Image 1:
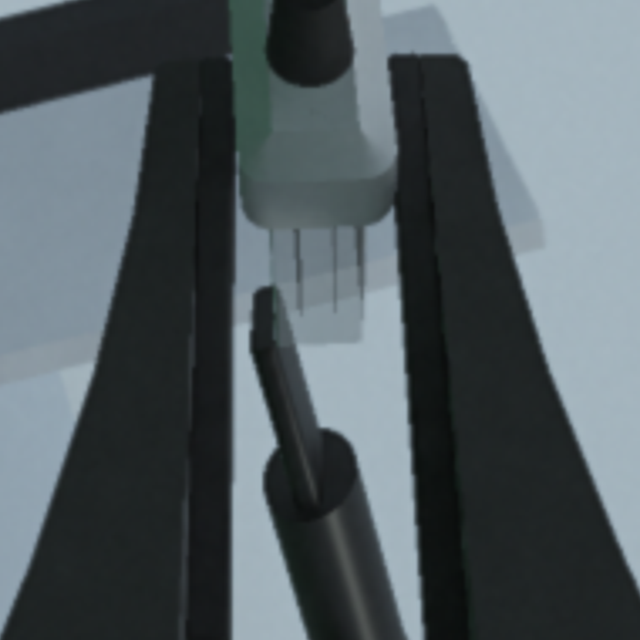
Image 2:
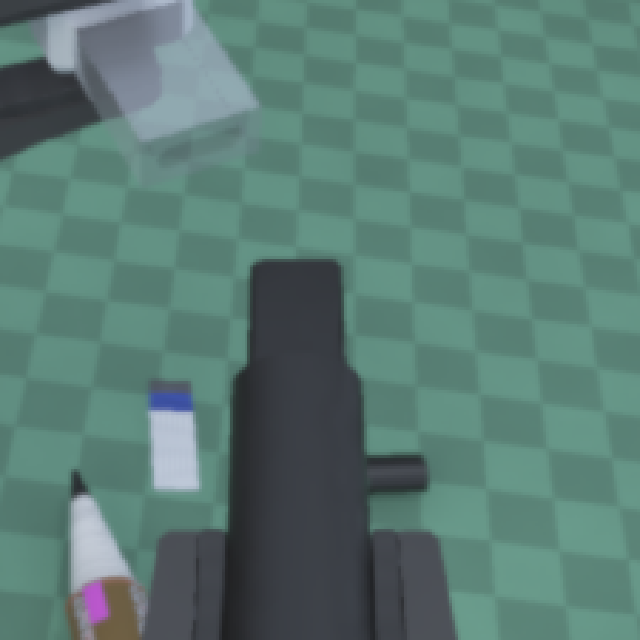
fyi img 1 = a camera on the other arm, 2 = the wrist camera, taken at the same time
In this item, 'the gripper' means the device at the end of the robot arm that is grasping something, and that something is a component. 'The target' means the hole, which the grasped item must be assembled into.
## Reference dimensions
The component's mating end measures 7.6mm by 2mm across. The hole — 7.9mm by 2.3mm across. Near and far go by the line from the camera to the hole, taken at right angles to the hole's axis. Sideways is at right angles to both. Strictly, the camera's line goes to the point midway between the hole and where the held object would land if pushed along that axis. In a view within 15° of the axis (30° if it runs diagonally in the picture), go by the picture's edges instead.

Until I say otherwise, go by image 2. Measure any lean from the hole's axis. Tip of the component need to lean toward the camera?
Yes
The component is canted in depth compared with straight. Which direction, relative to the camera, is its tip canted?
Away from the camera
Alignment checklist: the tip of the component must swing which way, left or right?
left
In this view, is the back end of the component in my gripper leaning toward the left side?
Yes
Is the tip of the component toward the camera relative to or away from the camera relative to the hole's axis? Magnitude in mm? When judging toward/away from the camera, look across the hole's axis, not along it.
away, 4 mm
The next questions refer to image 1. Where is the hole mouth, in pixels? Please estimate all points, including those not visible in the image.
(314, 264)
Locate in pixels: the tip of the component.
(264, 316)
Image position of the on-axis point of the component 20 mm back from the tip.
(327, 534)
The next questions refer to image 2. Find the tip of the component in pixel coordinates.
(296, 268)
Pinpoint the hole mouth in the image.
(201, 147)
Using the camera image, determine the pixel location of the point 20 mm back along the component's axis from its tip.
(297, 443)
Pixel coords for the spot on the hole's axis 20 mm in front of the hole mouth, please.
(309, 319)
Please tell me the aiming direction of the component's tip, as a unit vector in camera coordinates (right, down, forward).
[0.03, -0.68, 0.73]
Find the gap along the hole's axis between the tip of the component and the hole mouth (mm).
13 mm
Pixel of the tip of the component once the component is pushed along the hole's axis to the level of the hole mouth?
(231, 165)
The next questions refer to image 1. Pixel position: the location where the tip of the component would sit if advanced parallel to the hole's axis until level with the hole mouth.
(258, 227)
